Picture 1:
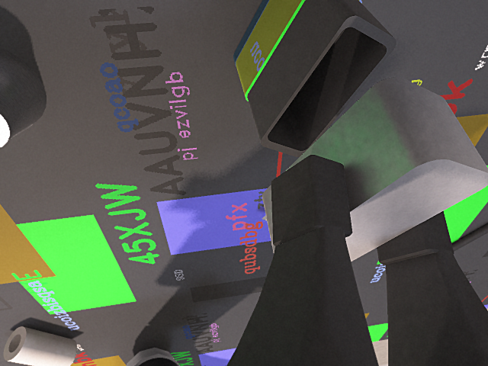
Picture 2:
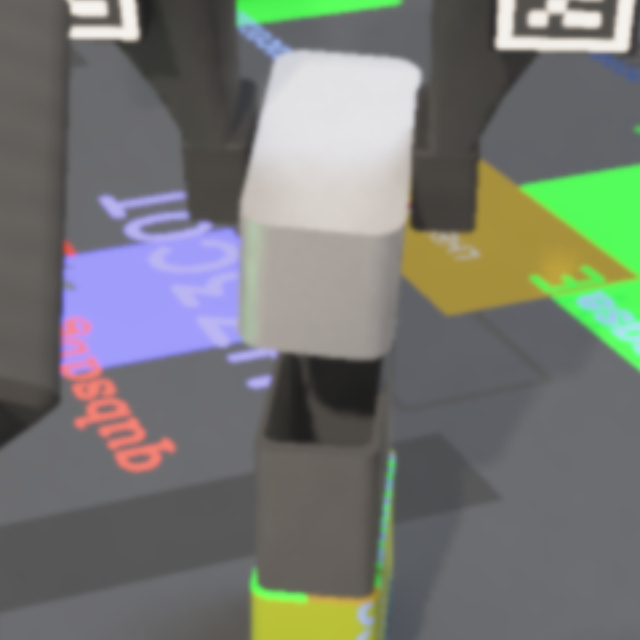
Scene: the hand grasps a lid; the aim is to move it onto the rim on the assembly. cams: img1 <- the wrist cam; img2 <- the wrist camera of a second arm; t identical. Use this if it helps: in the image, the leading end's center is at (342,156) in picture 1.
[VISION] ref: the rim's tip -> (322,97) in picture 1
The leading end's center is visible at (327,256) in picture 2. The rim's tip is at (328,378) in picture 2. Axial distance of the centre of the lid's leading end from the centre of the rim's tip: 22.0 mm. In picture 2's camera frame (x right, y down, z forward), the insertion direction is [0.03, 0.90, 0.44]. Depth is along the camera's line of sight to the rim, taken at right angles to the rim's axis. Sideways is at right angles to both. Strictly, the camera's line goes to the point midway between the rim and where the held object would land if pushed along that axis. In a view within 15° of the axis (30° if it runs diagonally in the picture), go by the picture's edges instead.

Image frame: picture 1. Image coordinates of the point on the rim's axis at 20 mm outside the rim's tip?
(347,143)

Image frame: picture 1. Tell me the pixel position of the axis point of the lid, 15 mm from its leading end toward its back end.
(361,207)

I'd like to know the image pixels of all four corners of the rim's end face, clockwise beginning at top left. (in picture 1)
(351,11), (400,41), (302,158), (257,144)

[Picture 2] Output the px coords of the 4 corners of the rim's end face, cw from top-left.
(287,309), (395,315), (376,458), (252,450)

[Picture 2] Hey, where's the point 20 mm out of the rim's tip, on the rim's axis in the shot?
(330,260)

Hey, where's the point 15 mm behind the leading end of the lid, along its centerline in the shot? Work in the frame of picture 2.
(333,169)

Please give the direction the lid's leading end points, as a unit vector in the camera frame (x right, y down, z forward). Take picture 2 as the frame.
[-0.01, 0.82, 0.57]

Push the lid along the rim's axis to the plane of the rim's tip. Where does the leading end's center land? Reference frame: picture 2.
(325,387)

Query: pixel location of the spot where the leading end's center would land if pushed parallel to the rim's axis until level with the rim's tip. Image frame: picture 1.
(316,104)

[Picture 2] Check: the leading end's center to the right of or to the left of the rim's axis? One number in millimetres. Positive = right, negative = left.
0

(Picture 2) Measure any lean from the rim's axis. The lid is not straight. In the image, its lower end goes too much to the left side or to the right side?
left

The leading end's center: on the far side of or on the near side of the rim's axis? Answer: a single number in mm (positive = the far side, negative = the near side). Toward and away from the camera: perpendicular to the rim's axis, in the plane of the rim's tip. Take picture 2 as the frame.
-3

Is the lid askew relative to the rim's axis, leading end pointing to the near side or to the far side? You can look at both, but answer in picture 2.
far side

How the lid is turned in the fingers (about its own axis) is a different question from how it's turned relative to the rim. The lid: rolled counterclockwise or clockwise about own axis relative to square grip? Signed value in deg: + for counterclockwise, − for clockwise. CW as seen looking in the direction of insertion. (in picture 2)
0

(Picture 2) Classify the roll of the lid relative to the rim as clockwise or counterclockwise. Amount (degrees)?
1° counterclockwise

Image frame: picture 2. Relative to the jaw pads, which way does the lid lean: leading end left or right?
left

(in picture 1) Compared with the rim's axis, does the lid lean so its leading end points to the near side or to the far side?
near side

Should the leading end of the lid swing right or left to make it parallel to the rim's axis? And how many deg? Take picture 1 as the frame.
5° left

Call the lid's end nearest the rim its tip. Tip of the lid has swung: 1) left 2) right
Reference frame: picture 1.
2
